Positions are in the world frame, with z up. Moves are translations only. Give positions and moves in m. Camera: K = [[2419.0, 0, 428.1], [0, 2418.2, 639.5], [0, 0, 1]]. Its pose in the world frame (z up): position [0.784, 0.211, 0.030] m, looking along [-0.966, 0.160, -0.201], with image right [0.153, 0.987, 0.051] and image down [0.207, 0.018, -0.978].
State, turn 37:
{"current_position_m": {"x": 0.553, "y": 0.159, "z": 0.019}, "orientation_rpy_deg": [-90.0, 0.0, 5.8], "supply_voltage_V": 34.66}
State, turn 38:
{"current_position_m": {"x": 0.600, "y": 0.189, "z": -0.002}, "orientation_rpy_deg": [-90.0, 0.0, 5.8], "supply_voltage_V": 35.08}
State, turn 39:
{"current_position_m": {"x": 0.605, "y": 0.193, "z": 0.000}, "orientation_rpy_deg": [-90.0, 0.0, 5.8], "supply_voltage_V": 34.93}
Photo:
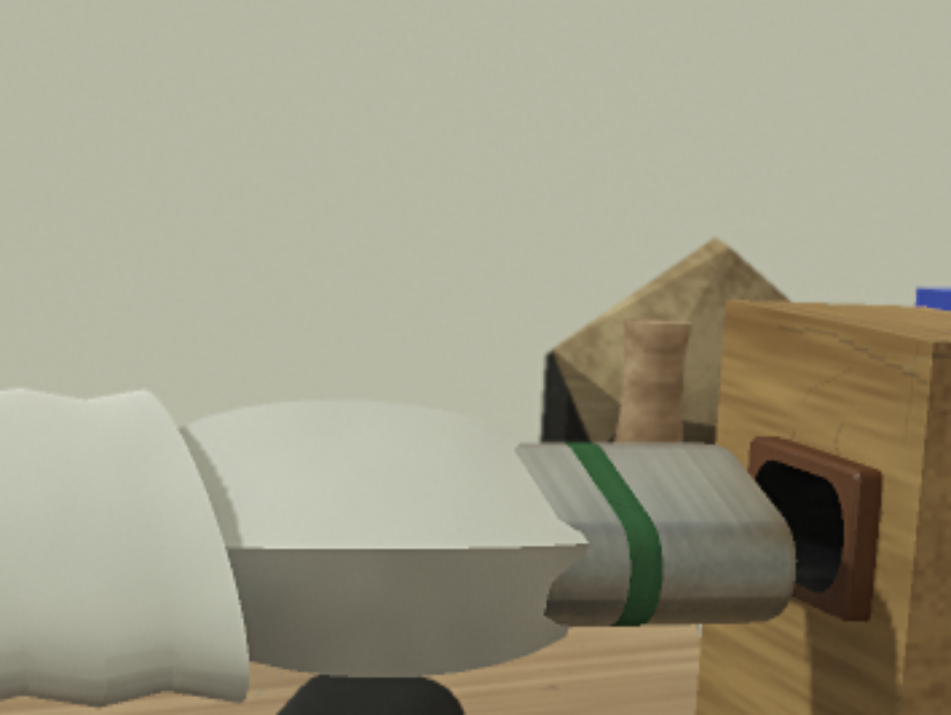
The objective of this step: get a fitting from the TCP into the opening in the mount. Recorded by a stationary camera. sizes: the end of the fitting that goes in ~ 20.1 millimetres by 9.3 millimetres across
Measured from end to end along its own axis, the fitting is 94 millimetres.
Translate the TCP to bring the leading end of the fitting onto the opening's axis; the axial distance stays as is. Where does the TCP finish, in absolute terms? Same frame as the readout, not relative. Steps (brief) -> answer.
Now at {"x": 0.605, "y": 0.193, "z": 0.000}
Move by {"x": -0.006, "y": -0.001, "z": 0.000}
x: 0.605 - 0.006 = 0.599
y: 0.193 - 0.001 = 0.192
z: 0.000 + 0.000 = 0.000
Answer: {"x": 0.599, "y": 0.192, "z": 0.000}
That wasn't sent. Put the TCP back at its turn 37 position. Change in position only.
{"x": -0.052, "y": -0.034, "z": 0.019}
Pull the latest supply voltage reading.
34.93 V
